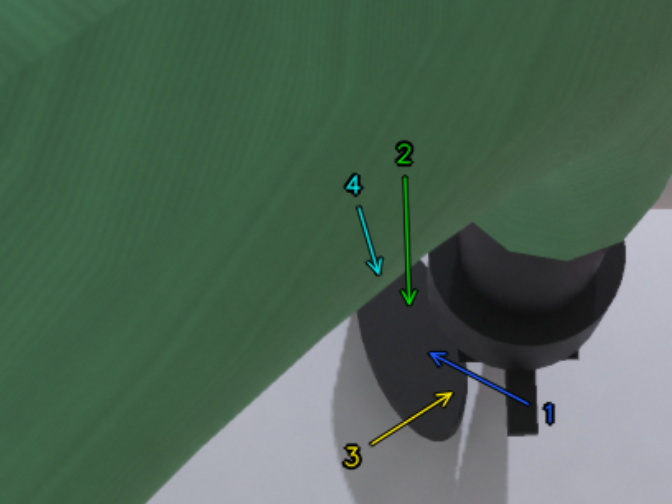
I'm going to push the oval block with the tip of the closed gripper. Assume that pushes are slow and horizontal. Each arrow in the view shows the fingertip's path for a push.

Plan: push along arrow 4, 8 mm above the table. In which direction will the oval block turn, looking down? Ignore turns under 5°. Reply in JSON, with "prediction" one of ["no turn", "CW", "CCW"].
{"prediction": "no turn"}
